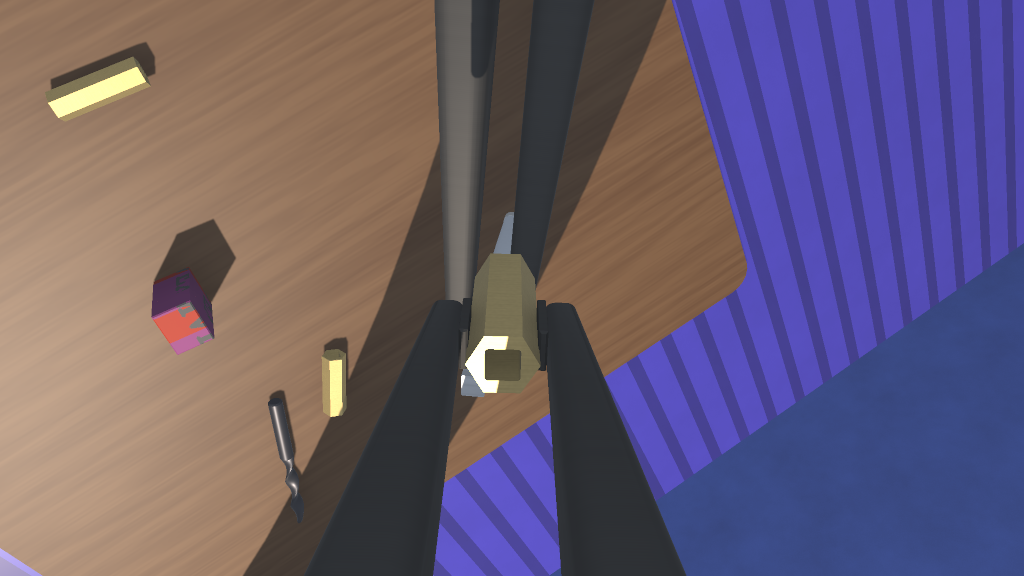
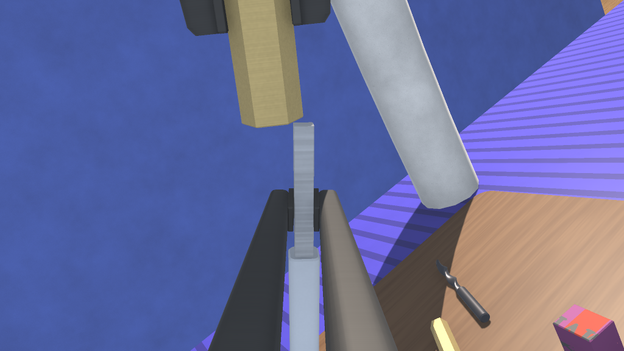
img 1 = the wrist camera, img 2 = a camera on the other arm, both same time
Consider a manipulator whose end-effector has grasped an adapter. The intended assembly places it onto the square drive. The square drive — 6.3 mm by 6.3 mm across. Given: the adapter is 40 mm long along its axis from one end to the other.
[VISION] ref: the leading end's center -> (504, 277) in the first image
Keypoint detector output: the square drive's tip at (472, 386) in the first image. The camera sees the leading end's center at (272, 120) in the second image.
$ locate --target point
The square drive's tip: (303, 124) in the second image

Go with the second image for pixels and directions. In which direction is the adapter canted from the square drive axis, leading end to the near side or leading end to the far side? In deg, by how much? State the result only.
far side, 0.9°
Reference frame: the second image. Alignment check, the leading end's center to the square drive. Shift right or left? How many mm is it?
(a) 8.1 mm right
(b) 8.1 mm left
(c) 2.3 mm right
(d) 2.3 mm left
a
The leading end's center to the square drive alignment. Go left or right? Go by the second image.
right
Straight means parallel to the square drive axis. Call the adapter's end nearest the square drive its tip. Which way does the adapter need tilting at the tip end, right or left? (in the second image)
Left
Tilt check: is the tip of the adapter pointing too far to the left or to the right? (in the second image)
right
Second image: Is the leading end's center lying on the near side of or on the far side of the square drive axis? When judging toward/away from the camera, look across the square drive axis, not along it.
near side
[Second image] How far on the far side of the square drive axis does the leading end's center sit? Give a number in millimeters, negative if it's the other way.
-36.9
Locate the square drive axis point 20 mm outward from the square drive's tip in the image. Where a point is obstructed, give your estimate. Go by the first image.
(460, 431)
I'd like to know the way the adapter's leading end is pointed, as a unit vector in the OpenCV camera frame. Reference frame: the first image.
[0.00, -0.42, 0.91]
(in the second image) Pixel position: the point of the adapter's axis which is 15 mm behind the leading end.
(263, 53)
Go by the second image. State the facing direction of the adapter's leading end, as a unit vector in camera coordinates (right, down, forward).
[0.10, 0.94, 0.32]
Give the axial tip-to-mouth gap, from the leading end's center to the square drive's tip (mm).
8.1 mm
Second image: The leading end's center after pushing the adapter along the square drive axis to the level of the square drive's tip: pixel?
(273, 155)
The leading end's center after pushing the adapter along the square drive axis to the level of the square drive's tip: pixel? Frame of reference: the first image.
(508, 263)
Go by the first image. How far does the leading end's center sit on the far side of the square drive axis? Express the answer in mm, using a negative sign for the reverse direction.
-37.8
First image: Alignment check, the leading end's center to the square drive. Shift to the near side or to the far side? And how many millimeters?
far side, 37.8 mm
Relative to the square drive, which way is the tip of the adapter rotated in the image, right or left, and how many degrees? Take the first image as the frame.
Left, 5.6 degrees
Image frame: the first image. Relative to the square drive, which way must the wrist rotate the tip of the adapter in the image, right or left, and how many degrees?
Right, 5.6 degrees
